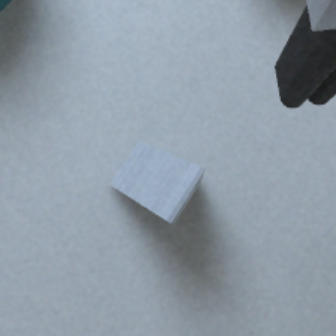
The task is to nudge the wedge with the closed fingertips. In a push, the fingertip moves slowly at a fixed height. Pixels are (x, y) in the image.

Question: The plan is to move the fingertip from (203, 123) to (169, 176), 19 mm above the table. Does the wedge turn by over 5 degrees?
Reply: No
